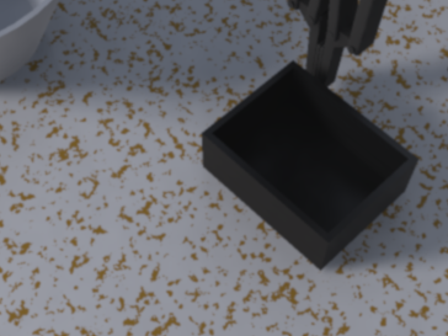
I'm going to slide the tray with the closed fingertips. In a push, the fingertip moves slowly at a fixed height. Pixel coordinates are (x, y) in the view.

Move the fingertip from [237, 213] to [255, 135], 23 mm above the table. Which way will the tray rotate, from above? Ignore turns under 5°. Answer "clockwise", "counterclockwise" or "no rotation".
clockwise
